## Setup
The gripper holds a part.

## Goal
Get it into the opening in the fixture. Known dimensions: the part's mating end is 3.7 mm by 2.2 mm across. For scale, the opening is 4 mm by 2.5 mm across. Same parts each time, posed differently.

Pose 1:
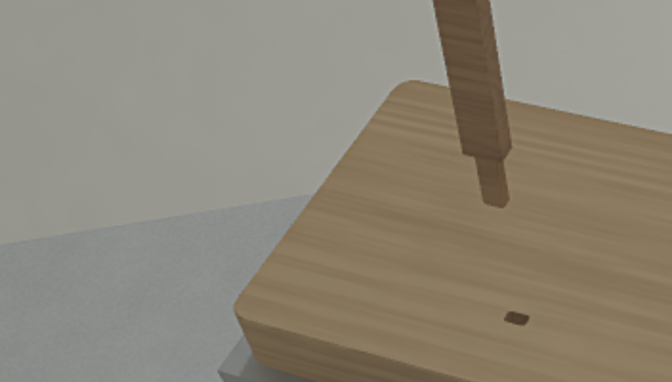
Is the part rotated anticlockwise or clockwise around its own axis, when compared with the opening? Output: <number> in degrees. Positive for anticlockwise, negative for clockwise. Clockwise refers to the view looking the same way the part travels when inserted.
0

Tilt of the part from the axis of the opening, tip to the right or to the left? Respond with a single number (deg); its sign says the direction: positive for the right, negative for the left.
0

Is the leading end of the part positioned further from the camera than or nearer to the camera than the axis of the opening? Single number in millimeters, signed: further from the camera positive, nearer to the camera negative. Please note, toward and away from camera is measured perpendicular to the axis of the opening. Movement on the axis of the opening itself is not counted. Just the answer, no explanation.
0

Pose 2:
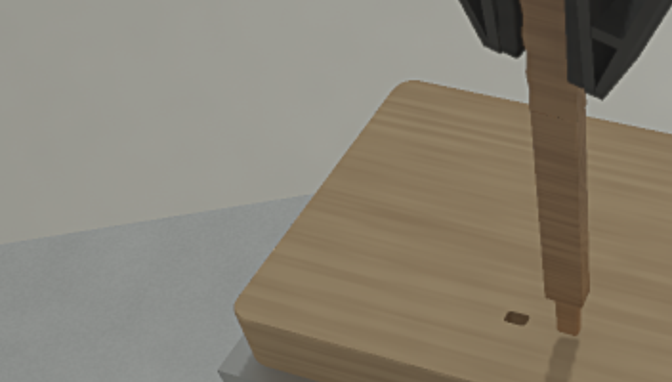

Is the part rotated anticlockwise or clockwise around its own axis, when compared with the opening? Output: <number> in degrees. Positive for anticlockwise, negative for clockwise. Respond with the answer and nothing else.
2

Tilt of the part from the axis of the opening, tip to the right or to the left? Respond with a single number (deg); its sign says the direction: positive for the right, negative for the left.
-2

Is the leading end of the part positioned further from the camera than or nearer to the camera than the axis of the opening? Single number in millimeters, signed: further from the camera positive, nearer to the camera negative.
-5

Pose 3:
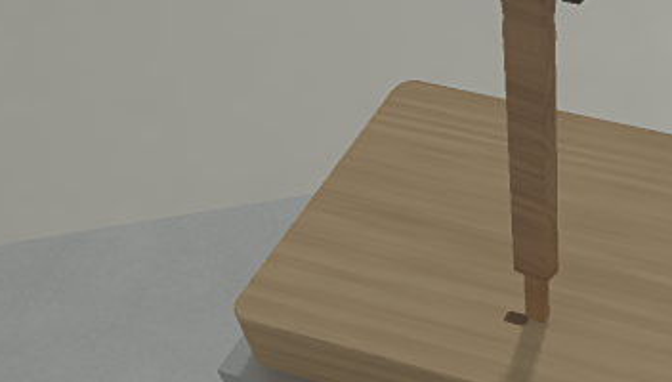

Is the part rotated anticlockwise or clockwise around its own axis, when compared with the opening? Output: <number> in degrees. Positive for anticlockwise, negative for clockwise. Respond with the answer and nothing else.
-9

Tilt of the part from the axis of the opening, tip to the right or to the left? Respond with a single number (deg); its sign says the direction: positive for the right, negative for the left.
-5

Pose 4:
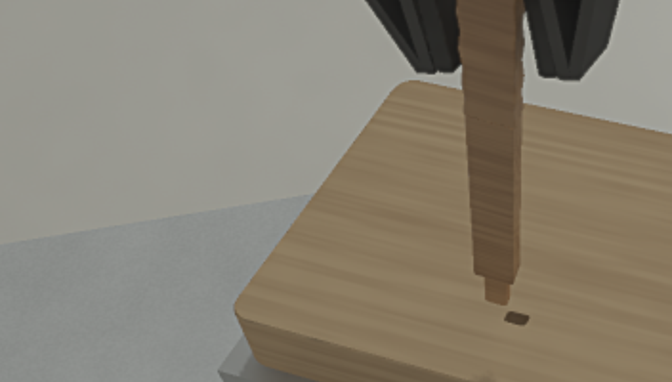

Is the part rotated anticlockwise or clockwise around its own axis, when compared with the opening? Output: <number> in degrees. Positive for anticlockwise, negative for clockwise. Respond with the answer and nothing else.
5

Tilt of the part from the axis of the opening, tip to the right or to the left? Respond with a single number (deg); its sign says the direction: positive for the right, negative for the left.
-4

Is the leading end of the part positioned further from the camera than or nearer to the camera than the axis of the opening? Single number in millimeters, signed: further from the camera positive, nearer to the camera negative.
-1

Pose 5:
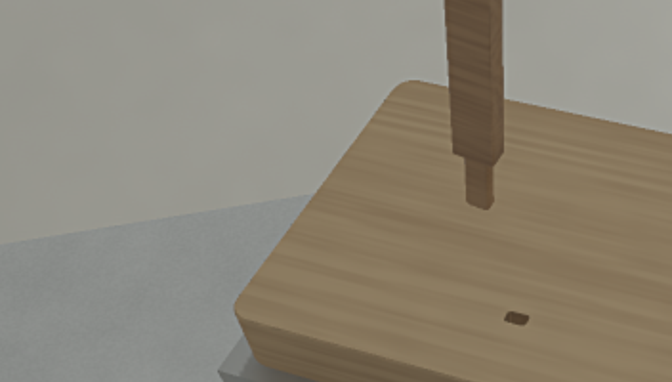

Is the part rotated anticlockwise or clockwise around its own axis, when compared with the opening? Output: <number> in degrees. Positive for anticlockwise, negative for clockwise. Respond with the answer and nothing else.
-2

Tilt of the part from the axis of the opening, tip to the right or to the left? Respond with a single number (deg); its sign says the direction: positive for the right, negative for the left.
-6

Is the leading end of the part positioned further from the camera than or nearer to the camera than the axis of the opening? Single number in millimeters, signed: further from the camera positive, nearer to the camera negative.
-3

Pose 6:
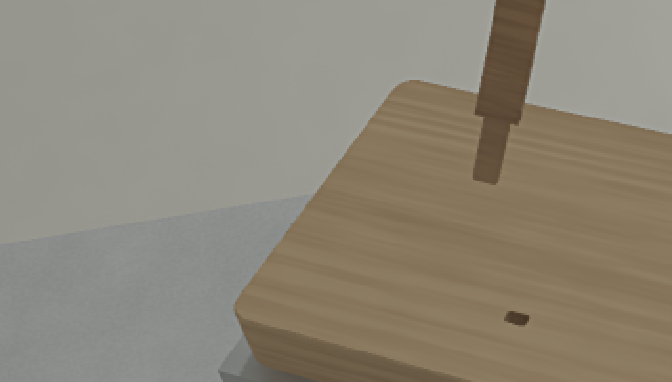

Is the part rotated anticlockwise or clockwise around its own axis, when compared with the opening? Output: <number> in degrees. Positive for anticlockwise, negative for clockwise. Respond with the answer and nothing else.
15

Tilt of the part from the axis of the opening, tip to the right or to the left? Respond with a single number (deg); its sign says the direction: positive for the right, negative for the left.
-20

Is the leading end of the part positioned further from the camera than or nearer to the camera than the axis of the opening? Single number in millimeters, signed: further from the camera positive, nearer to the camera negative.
-1

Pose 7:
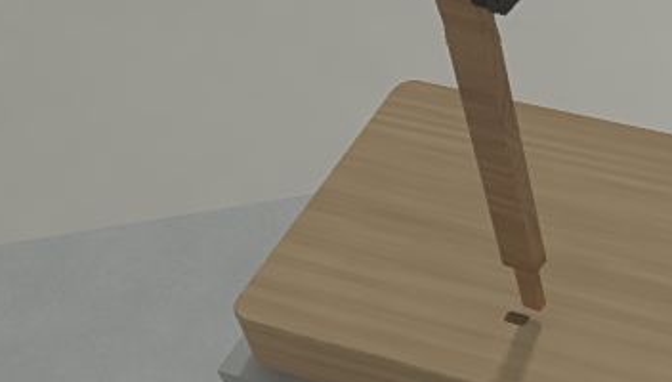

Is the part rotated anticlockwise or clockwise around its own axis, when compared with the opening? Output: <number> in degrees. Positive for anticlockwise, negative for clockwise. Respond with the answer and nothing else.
-8

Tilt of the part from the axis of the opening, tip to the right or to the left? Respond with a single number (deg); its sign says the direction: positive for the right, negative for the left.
3

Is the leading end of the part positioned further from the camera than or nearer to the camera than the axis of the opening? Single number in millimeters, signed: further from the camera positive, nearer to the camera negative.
1
